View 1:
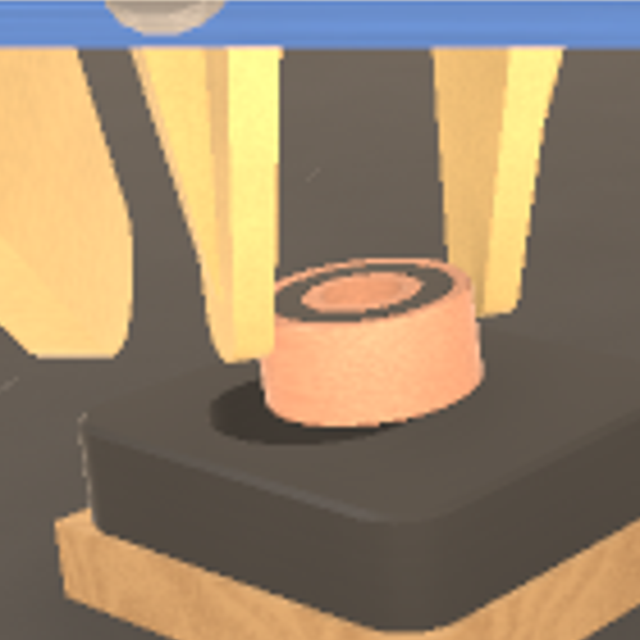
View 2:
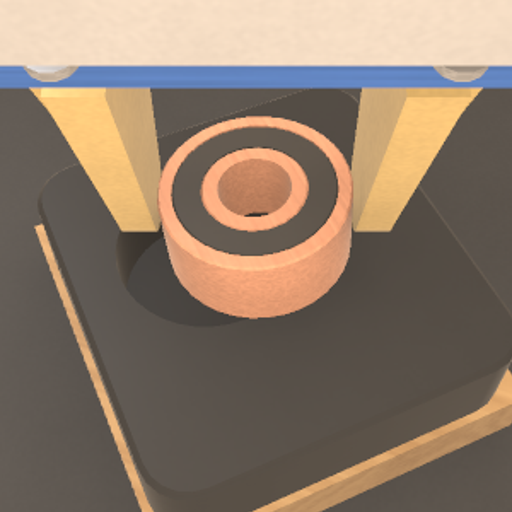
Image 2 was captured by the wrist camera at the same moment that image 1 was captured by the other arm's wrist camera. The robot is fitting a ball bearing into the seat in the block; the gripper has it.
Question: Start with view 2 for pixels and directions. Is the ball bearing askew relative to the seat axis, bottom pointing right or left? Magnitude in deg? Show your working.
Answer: Bottom at (259,239)
10 mm back along its center line: (255,197)
If it were straight, that would be at (259,197)
The difference has a component of 4.3 px left
At about 7.28 px/mm, that's 4.3 / 7.28 = 0.6 mm
Its back end leans asin(0.6 / 10) = 3° that way, so its bottom points right
Answer: 3 deg right
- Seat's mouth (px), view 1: (318,404)
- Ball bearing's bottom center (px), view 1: (374,384)
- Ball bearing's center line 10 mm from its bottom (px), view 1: (364,308)
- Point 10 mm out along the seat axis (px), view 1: (311,326)
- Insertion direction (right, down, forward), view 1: [0.03, 0.94, 0.35]
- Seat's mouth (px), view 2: (207,246)
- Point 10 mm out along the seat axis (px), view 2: (204,205)
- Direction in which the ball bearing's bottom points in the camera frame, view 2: [0.06, 0.57, 0.82]
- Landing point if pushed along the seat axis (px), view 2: (259,243)
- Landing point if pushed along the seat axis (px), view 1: (375,391)
